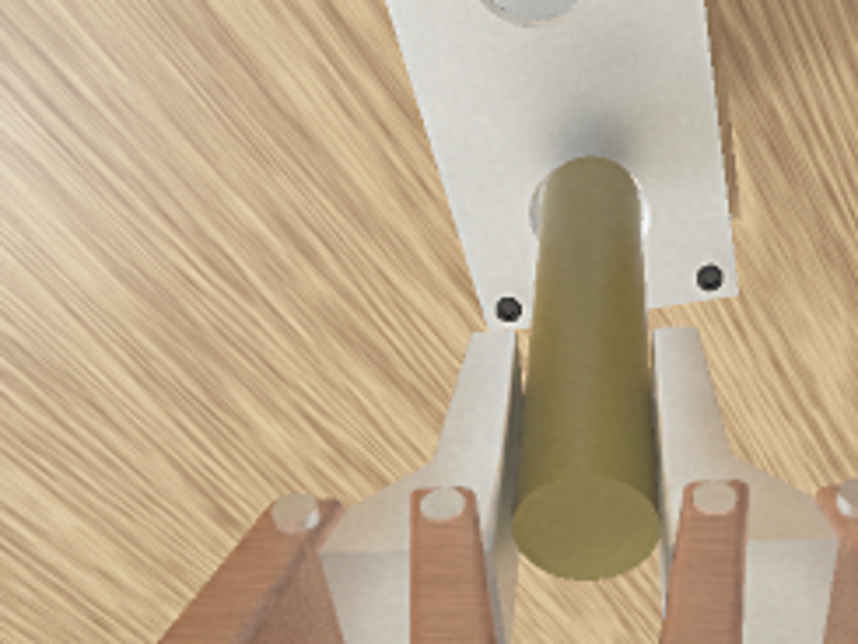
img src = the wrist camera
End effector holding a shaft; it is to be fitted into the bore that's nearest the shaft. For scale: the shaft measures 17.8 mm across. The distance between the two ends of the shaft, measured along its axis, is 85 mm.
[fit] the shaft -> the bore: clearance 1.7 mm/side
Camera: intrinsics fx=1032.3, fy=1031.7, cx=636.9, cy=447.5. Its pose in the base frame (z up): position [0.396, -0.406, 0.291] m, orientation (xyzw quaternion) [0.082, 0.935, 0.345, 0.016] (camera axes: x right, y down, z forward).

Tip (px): (591, 202)
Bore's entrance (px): (589, 215)
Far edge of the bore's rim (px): (589, 263)
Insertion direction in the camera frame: [-0.03, -0.65, 0.76]
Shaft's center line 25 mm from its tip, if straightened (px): (590, 273)
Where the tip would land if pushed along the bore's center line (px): (591, 177)

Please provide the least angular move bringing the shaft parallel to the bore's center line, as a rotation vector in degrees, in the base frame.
[0, 0, 0]

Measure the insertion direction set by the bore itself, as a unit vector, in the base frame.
[0.00, 0.00, -1.00]

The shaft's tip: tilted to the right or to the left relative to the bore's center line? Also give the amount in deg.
0 deg

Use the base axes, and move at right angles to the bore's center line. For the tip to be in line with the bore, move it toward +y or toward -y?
+y

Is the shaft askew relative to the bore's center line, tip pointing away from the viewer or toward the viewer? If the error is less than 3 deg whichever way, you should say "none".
none

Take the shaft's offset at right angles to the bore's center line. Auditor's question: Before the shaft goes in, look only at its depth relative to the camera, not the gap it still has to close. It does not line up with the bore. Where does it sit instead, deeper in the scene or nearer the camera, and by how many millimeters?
Nearer the camera, 8.0 mm

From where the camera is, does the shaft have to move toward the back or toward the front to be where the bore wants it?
back
